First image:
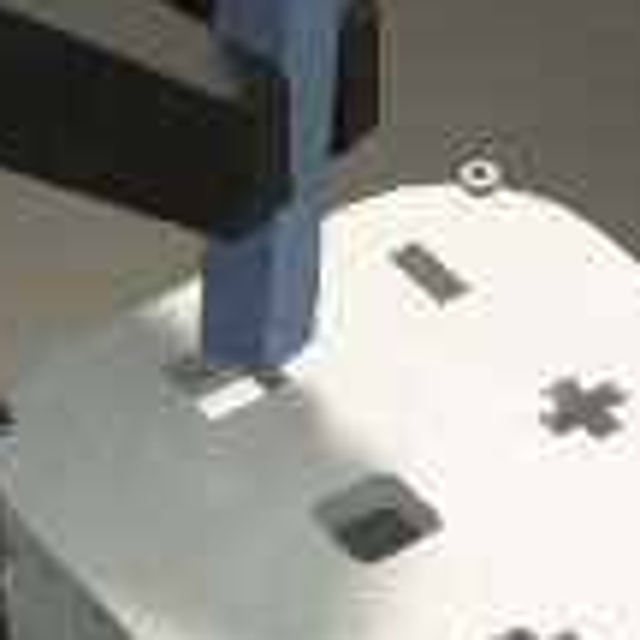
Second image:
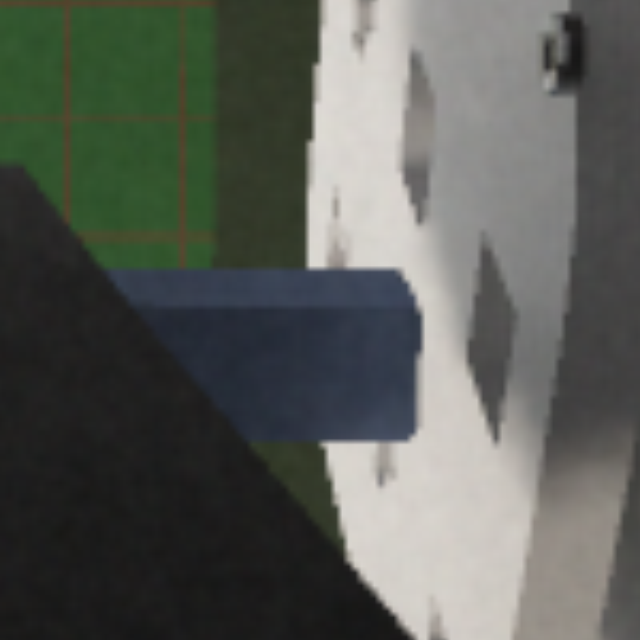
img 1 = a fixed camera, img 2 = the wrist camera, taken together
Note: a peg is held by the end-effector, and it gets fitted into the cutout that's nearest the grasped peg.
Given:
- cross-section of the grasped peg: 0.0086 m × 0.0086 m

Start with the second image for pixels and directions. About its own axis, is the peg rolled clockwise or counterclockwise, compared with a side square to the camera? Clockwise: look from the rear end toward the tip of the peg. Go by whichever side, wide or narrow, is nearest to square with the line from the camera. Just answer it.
Clockwise

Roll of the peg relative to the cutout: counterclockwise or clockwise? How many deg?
Counterclockwise, 16 degrees

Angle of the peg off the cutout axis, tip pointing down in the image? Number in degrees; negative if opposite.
0

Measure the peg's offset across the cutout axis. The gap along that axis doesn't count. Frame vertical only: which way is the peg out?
Toward the bottom

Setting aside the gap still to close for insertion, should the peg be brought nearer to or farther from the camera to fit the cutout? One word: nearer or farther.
nearer

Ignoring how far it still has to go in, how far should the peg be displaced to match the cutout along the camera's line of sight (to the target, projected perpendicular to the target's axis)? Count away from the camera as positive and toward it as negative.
-3.2 mm
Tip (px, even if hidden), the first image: (256, 346)
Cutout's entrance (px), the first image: (225, 374)
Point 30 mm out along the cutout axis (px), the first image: (217, 149)
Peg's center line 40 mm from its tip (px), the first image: (275, 47)
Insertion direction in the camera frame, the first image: [-0.01, 0.76, 0.65]
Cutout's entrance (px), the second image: (490, 338)
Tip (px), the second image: (413, 353)
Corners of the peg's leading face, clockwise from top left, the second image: (408, 280), (422, 313), (418, 428), (404, 390)
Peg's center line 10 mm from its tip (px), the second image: (252, 352)
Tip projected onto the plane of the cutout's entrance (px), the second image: (478, 353)
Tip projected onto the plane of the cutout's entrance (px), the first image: (257, 376)
